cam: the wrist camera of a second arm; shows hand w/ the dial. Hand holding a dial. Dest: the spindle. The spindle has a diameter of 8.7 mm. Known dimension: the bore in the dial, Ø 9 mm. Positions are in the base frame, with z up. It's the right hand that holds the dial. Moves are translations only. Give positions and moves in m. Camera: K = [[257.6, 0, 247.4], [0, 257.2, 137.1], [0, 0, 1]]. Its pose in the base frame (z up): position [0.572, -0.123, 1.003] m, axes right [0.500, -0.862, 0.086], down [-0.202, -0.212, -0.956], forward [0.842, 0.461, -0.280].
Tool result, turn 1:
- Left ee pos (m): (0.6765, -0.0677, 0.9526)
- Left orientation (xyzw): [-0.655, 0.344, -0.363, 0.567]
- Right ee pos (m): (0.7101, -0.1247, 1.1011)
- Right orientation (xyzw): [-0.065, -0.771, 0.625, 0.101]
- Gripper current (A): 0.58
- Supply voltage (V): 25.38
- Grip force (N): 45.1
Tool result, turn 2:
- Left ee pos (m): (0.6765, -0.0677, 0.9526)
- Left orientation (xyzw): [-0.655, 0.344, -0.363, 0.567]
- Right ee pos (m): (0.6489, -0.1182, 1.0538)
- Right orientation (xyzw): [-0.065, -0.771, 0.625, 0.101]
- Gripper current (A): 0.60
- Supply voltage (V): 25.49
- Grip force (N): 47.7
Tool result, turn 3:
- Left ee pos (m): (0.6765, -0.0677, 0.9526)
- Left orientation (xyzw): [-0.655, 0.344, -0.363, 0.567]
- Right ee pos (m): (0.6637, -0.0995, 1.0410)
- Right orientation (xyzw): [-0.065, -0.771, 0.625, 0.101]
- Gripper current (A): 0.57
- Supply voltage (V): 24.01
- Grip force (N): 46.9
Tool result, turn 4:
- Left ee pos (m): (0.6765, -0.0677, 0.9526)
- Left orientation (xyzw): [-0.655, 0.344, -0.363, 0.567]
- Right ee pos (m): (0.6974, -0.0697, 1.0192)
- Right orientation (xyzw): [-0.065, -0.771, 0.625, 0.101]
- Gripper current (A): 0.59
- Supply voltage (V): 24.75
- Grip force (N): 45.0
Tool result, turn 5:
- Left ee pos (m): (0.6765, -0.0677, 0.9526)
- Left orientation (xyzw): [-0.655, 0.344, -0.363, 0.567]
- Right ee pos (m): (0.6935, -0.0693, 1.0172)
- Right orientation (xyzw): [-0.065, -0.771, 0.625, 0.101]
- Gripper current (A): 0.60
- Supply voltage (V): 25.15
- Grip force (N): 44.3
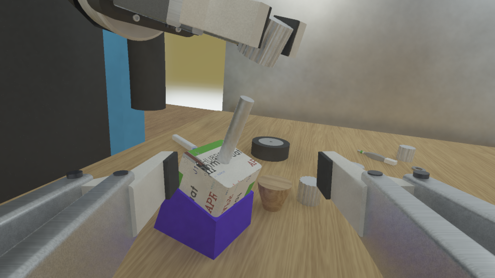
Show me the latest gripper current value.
0.60 A
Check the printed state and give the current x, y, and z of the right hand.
(0.6935, -0.0693, 1.0172)
